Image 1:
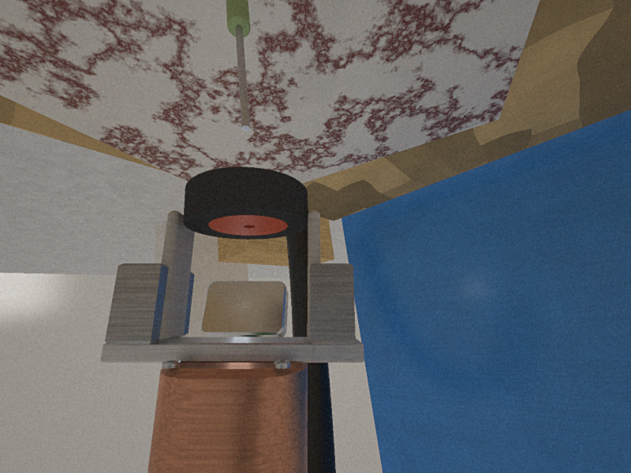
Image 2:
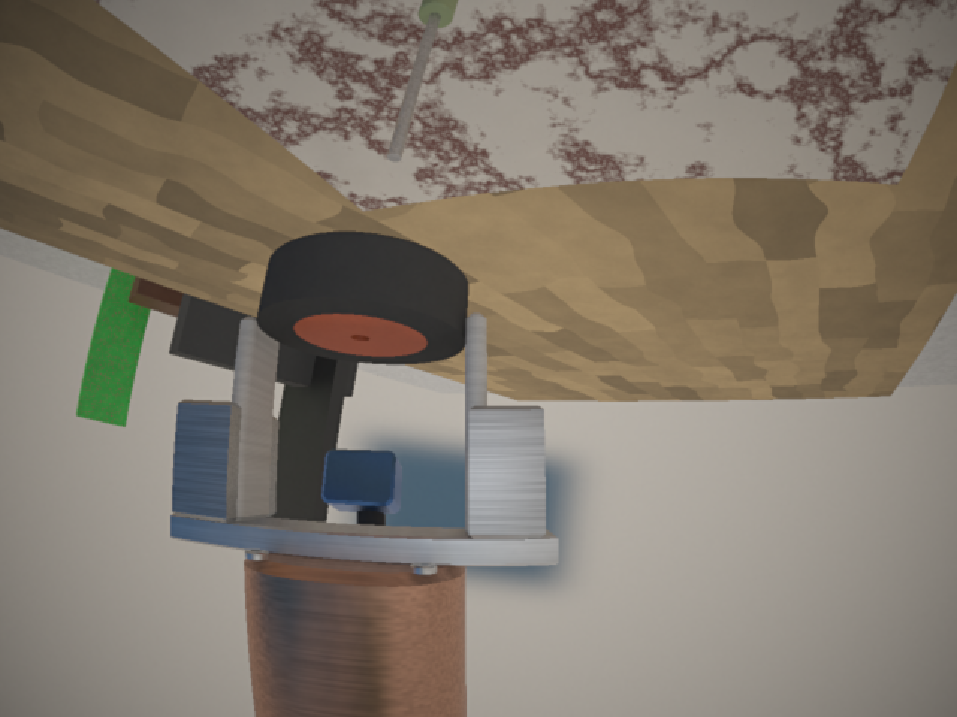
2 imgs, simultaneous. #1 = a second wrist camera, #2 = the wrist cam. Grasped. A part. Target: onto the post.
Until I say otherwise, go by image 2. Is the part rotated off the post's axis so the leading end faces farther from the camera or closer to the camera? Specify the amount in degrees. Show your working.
If it were straight, the part would be seen about 71° from end-on
It's seen about 67° from end-on
Its tail end leans 71 - 67 = 4° closer to the camera, so its leading end points farther from the camera
Answer: farther, 4°
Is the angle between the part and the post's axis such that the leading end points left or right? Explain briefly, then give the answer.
Leading end at (367, 280)
10 mm back along its center line: (362, 318)
If it were straight, that would be at (359, 319)
The difference has a component of 2.5 px right
At about 4.22 px/mm, that's 2.5 / 4.22 = 0.6 mm
Its tail end leans asin(0.6 / 10) = 3° that way, so its leading end points left
Answer: left
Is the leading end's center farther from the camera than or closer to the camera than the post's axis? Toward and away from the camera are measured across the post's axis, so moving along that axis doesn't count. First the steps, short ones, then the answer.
Image 2: leading end at (367, 280), post at (394, 157)
Image 1: leading end at (249, 193), post at (245, 128)
Let g be the gap along the axis, d the offset away from image 2's camera, and s the offset to the right in image 2
s ≈ 0.6 mm
In image 2 it looks 29.8 mm out along the axis: 0.83 g + 0.56 d = 29.8
In image 1 it looks 25.4 mm out along the axis: 0.79 g - 0.61 d - 0.06 s = 25.4
Solving: g = 34.2 mm, d = 2.6 mm
Answer: farther
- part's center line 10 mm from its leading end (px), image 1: (249, 215)
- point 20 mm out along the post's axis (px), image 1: (248, 166)
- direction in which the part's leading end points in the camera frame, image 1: [-0.05, -0.97, 0.22]
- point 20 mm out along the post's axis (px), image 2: (377, 223)
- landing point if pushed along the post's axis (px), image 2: (394, 163)
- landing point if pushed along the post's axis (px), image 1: (244, 124)
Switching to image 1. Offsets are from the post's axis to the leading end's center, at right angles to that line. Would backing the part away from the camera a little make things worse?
No
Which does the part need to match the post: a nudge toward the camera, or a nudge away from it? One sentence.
It needs a nudge away from the camera.
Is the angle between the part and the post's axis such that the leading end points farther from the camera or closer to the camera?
closer
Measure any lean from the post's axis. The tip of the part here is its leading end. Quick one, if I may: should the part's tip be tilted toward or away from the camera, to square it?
Away
